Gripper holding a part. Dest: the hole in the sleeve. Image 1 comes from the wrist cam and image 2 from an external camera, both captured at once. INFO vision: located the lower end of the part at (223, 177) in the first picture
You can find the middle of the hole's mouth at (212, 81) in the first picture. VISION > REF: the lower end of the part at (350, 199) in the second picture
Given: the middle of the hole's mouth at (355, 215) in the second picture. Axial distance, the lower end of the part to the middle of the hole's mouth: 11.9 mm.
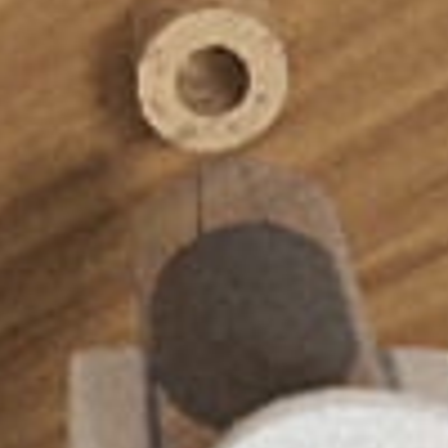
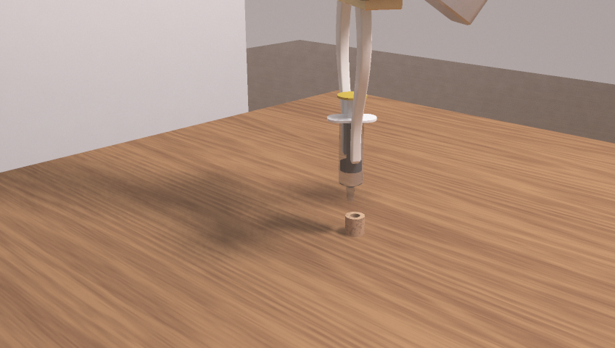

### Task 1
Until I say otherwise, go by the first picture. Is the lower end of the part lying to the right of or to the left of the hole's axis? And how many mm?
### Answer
Left, 0.7 mm
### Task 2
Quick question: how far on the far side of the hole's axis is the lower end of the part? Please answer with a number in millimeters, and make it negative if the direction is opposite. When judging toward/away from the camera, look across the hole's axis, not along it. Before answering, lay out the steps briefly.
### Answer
The first picture: tip at (223, 177), hole at (212, 81)
The second picture: tip at (350, 199), hole at (355, 215)
Let g be the gap along the axis, d the offset away from the first picture's camera, and s the offset to the right in the first picture
s ≈ -0.7 mm
In the first picture it looks 8.0 mm out along the axis: 0.4 g + 0.92 d + 0.01 s = 8.0
In the second picture it looks 10.5 mm out along the axis: 0.92 g - 0.2 d - 0.34 s = 10.5
Solving: g = 11.9 mm, d = 3.5 mm
Answer: 3.5
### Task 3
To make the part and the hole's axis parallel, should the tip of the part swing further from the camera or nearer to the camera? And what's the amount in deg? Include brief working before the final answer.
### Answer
If it were straight, the part would be seen about 27° from end-on
It's seen about 27° from end-on
Its rear end leans 27 - 27 = 0°
Answer: 0 degrees
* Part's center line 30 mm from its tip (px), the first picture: (258, 369)
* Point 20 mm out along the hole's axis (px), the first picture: (232, 181)
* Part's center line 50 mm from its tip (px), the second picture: (351, 129)
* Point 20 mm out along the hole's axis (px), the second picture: (355, 188)
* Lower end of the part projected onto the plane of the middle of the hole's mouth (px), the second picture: (350, 216)
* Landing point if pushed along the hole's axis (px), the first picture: (212, 119)
